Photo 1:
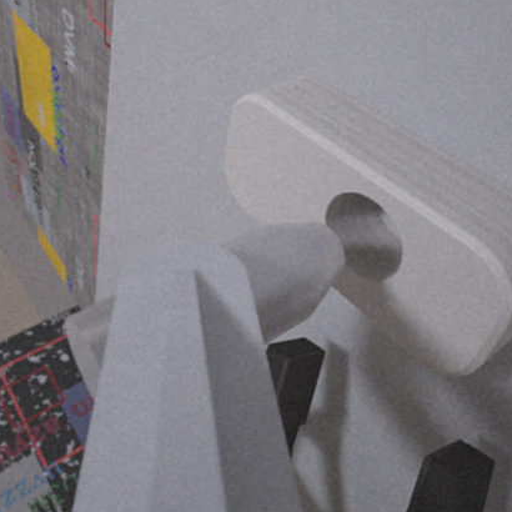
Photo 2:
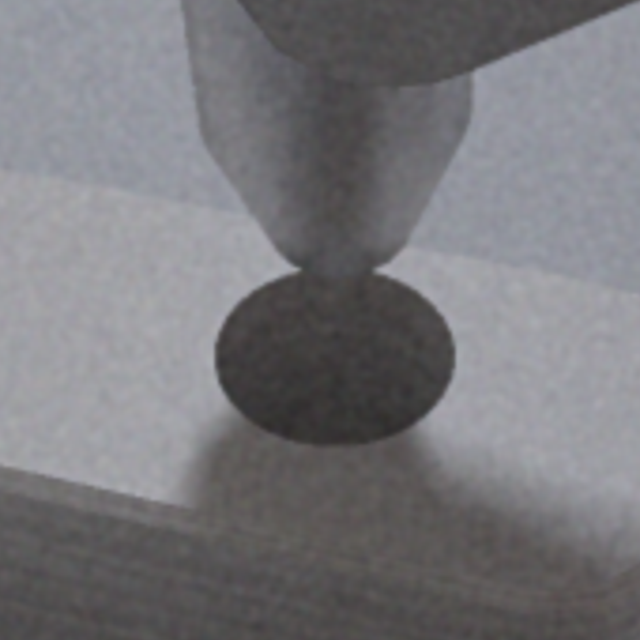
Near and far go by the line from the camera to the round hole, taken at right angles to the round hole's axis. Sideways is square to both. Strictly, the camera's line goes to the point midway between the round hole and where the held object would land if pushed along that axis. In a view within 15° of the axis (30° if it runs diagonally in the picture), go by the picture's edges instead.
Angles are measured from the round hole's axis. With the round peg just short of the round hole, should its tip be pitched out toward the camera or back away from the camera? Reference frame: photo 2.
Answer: Out toward the camera

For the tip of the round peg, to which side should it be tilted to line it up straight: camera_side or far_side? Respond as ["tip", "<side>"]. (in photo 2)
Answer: ["tip", "camera_side"]

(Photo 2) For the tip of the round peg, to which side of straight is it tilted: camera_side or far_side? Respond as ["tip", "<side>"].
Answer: ["tip", "far_side"]

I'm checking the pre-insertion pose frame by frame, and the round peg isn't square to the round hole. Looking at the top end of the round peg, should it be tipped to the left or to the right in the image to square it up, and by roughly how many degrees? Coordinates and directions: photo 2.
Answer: To the right, about 3°

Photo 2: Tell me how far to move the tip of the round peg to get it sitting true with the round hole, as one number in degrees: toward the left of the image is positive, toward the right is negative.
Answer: 3°

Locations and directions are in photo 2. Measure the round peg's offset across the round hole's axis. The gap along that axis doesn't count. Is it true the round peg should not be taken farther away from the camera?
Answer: Yes

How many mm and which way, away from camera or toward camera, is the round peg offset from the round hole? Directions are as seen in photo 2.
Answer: 2.8 mm away from the camera.

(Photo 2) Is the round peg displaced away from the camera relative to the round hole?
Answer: Yes
